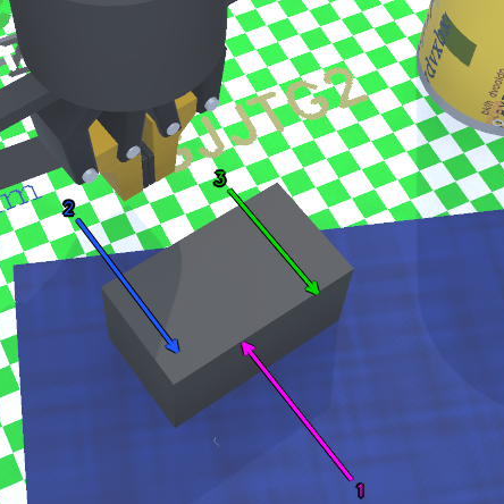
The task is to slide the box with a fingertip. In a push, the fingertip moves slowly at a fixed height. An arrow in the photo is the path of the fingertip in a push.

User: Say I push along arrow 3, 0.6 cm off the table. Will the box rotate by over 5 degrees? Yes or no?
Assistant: Yes
